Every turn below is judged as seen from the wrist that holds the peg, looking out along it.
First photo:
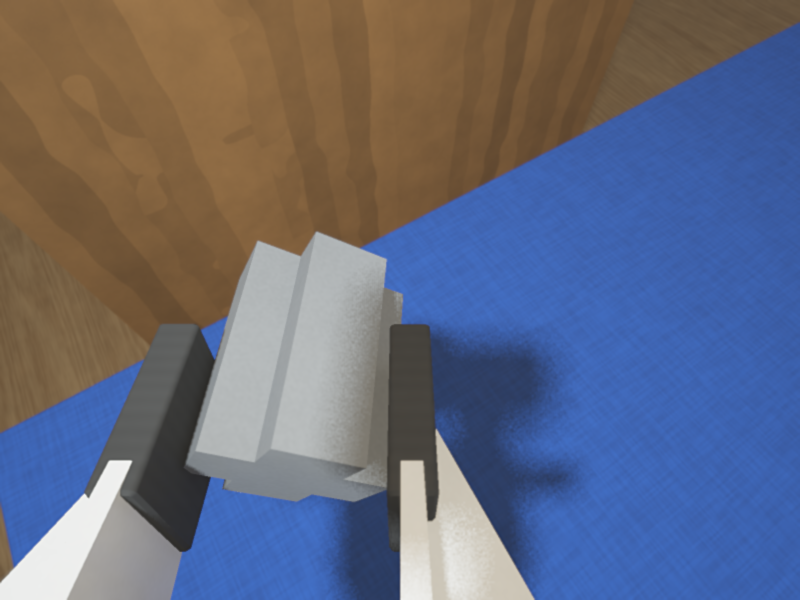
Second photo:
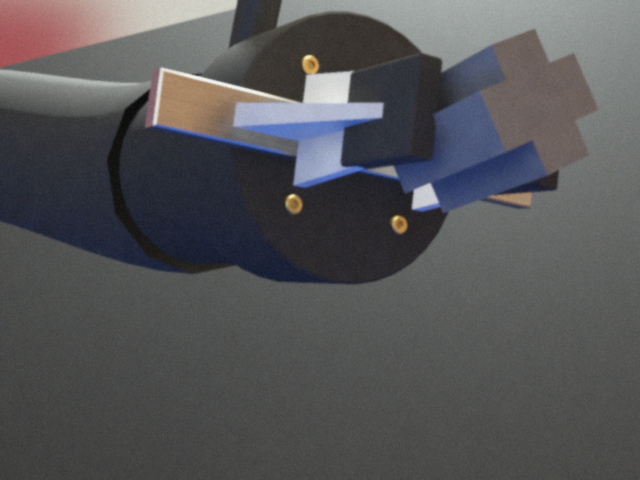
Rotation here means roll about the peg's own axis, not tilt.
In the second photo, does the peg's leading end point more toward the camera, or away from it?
Toward
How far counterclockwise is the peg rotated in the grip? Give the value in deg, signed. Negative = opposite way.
-29
